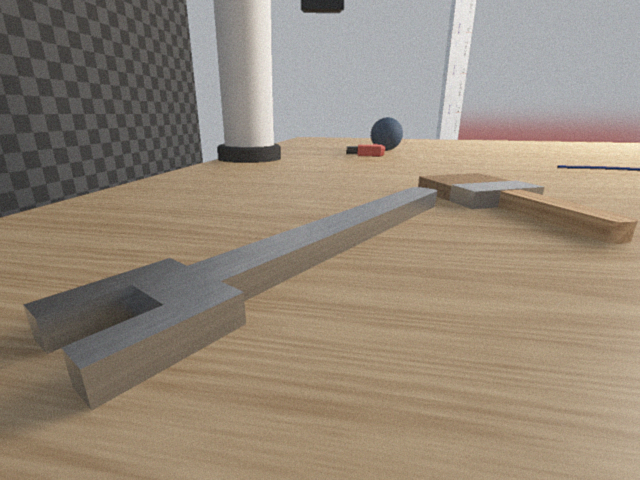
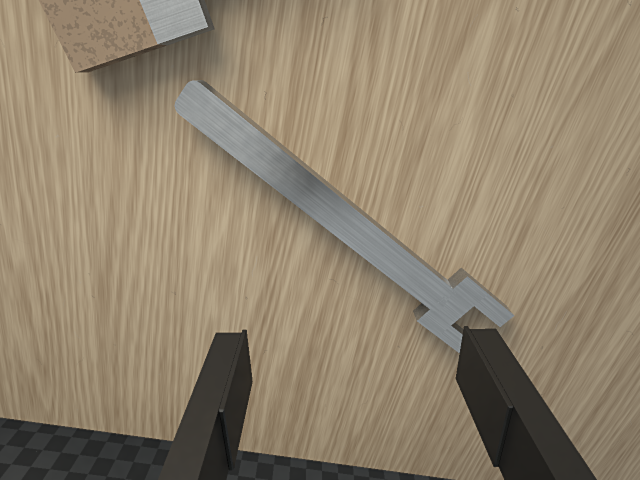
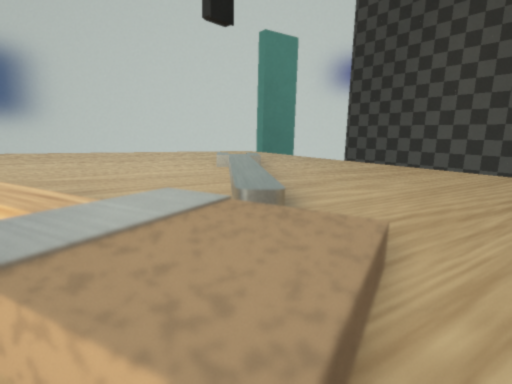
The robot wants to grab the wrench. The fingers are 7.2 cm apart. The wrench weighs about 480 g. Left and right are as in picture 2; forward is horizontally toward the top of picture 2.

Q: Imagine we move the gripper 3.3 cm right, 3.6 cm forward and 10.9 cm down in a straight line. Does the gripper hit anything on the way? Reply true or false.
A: true
